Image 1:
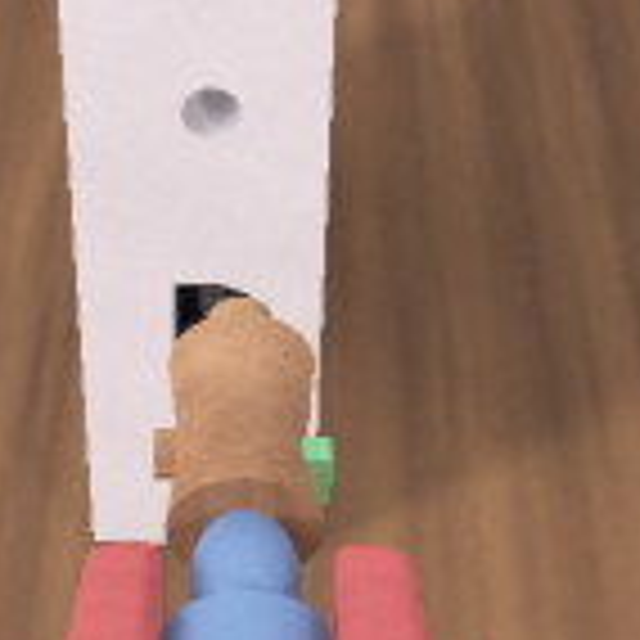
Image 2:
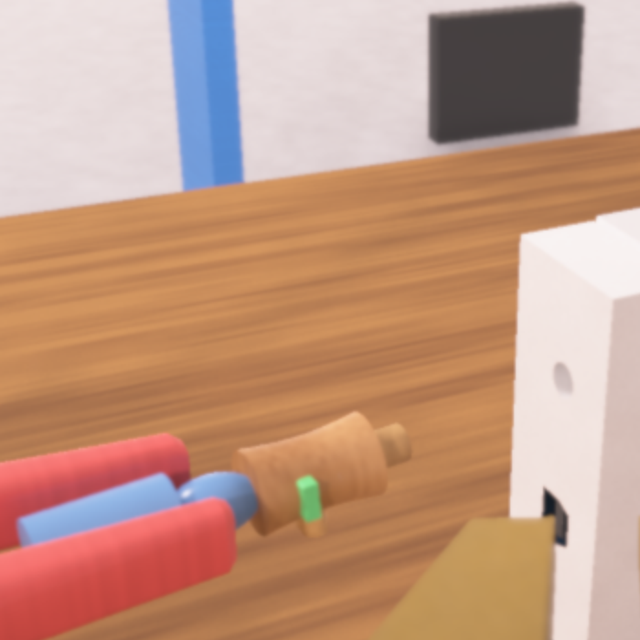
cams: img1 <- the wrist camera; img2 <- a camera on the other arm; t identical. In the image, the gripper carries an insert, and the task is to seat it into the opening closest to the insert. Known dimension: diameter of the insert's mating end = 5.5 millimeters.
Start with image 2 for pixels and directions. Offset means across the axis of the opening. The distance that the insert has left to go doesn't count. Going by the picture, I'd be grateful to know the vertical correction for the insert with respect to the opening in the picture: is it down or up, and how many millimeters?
Up, 2.8 mm
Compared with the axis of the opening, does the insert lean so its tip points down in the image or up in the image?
Up
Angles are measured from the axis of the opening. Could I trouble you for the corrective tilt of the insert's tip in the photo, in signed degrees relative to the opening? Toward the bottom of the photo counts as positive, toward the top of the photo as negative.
+4°
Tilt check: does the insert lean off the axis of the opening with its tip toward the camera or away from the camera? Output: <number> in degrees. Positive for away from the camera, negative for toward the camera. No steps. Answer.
-1
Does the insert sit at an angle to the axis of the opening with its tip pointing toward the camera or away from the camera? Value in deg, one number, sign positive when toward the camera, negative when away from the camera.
1
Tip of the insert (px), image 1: (240, 319)
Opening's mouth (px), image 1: (210, 113)
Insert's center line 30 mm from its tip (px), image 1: (245, 617)
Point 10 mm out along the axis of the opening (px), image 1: (208, 176)
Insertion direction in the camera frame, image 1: [0.03, -0.63, 0.77]
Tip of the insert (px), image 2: (402, 441)
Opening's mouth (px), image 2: (562, 380)
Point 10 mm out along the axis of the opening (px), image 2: (504, 395)
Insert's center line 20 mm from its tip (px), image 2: (266, 487)
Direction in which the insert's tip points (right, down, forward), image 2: [0.82, -0.28, 0.49]
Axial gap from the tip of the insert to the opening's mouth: 27.9 mm
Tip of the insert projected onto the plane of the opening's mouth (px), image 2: (573, 397)
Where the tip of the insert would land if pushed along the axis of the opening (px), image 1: (244, 125)
